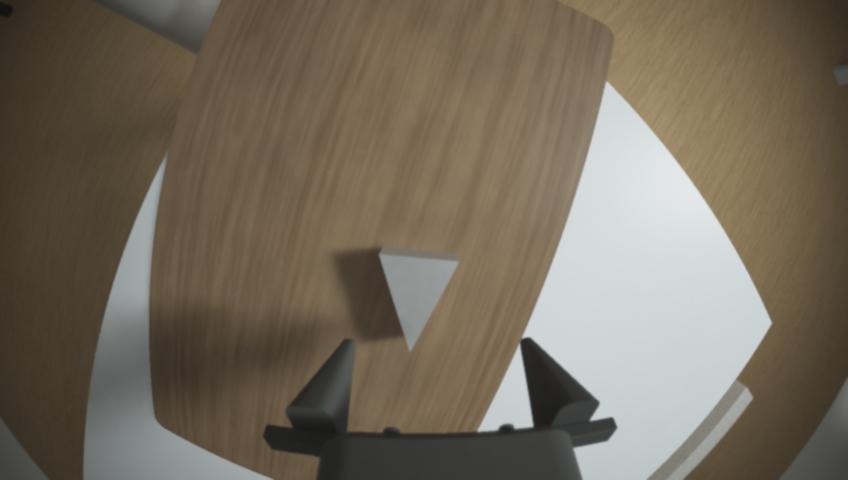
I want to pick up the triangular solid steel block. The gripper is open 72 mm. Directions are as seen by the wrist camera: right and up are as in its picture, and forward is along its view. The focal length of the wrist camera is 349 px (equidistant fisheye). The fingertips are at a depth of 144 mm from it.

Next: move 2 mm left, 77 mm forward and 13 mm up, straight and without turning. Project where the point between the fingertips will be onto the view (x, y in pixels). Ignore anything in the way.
(431, 289)

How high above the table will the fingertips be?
-16 mm

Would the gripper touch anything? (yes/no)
yes

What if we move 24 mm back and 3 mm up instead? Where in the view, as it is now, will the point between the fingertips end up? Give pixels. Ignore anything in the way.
(441, 356)

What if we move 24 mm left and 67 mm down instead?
(387, 468)
